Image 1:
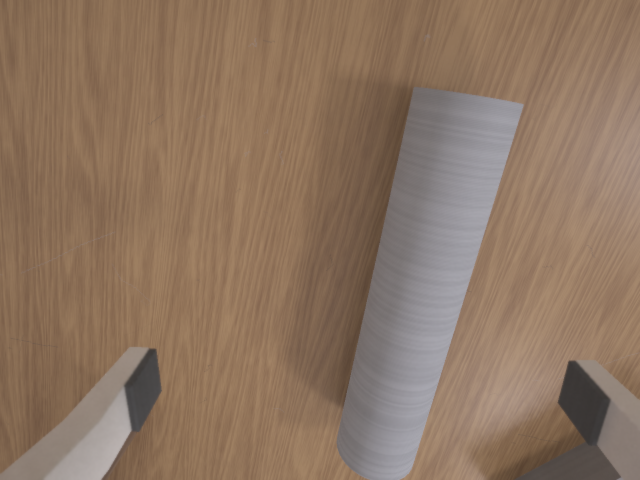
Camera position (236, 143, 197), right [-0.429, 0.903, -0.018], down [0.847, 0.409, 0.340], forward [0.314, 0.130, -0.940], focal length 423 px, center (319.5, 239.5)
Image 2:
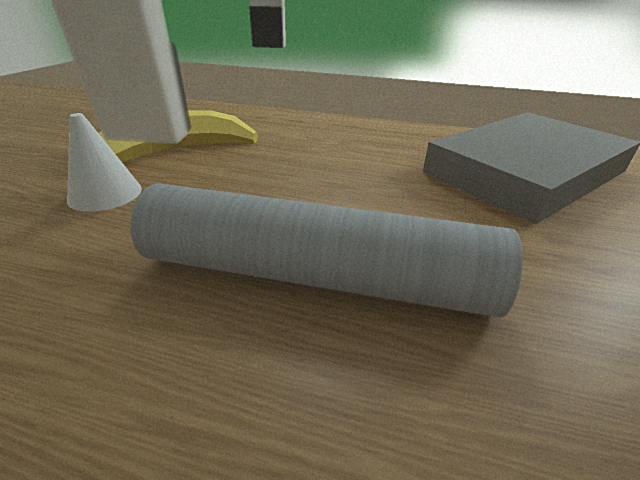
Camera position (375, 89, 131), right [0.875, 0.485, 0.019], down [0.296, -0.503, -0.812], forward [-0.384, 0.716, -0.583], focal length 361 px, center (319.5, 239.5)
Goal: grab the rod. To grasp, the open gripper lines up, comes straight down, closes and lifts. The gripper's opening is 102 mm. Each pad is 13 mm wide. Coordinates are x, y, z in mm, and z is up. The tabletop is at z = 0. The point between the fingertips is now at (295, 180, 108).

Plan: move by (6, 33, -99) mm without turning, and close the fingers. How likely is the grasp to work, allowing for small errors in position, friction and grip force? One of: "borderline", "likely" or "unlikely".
likely

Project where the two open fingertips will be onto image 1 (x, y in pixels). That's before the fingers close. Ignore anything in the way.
(296, 277) and (505, 283)

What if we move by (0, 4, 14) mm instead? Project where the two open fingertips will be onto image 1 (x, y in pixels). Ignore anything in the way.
(151, 413) and (607, 427)
